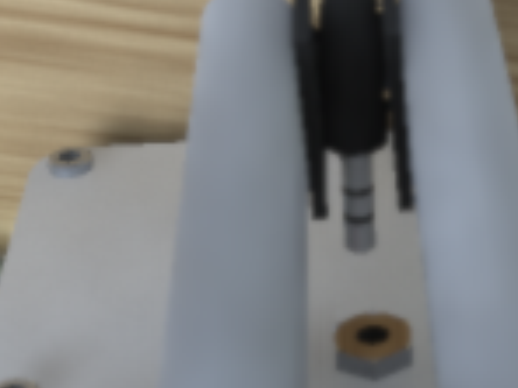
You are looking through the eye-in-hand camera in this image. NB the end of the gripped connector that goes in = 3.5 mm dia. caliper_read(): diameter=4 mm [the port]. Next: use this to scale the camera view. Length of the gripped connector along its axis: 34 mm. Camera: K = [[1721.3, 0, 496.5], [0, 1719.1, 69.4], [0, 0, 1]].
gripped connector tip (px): [360, 248]
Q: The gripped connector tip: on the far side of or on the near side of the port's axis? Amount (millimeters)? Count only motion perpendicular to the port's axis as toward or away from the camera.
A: far side, 3.0 mm
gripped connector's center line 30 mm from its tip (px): [349, 7]
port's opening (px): [373, 335]
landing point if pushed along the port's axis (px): [364, 320]
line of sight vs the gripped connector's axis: 57.1°
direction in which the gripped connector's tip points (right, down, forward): [0.00, 0.89, 0.46]
